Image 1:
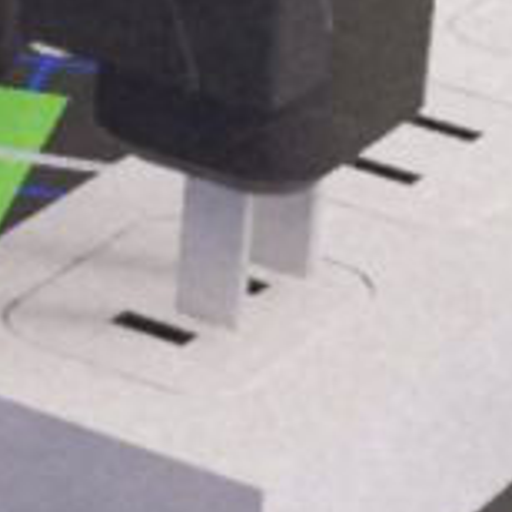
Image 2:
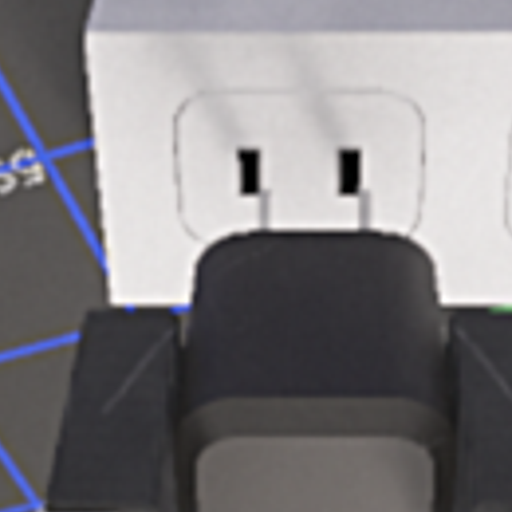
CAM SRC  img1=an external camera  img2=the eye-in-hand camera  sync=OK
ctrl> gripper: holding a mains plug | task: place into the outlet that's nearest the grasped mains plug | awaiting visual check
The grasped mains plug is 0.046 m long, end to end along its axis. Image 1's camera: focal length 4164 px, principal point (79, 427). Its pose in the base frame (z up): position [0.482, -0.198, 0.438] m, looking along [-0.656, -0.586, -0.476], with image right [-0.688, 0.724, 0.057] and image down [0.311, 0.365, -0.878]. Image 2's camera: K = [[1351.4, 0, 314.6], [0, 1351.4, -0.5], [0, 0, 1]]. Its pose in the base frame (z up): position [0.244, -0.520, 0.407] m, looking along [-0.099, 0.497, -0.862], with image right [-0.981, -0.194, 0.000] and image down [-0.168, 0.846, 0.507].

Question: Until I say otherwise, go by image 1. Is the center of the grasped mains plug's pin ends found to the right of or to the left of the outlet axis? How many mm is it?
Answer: right, 4.8 mm
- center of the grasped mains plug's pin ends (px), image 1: (244, 295)
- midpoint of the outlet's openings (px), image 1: (190, 302)
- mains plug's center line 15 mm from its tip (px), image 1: (257, 142)
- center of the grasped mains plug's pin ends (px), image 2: (315, 205)
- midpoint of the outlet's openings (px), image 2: (299, 171)
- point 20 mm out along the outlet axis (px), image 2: (297, 279)
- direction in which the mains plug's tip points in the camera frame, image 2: [0.00, -0.51, 0.86]
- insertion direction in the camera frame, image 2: [0.00, -0.51, 0.86]
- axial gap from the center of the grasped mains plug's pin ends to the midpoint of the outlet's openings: 1.3 mm
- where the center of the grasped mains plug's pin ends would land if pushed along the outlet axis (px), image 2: (315, 199)
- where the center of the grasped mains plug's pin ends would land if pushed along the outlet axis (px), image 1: (243, 309)

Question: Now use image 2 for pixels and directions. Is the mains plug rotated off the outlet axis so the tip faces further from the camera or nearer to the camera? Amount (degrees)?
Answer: 0 deg
